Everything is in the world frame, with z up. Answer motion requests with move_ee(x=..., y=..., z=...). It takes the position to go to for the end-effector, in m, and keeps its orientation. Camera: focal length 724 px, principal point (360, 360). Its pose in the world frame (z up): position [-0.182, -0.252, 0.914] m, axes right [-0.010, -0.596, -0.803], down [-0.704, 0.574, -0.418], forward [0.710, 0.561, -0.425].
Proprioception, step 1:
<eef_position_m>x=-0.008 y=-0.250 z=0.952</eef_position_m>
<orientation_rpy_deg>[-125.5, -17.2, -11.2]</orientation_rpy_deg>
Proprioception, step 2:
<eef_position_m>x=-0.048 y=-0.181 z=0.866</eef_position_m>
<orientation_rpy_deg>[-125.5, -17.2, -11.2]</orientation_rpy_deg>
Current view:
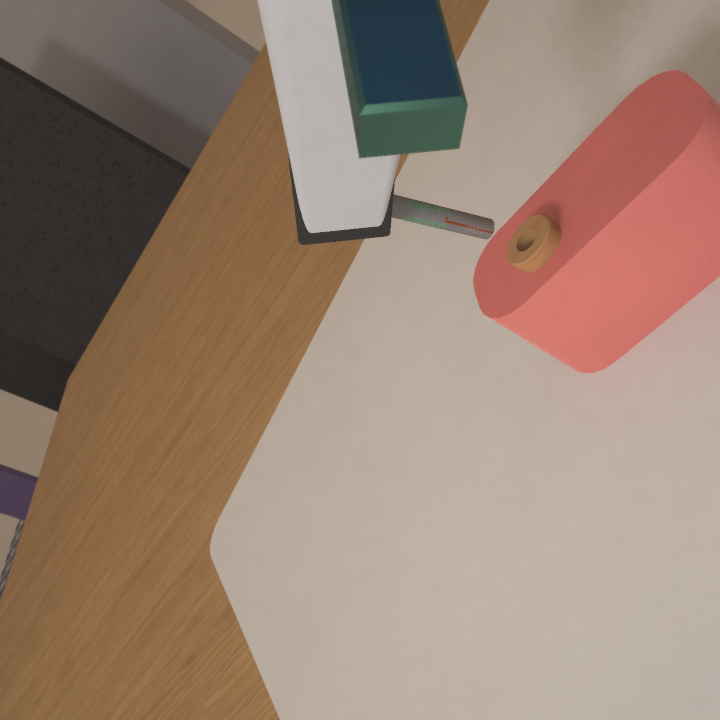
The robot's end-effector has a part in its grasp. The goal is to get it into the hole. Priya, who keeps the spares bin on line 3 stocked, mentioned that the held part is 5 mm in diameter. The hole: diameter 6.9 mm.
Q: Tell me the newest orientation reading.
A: [-125.5, -17.2, -11.2]
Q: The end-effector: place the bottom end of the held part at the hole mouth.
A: move_ee(x=-0.048, y=-0.184, z=0.856)
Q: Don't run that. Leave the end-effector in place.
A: move_ee(x=-0.048, y=-0.181, z=0.866)
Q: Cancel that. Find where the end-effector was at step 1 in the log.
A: x=-0.008 y=-0.250 z=0.952
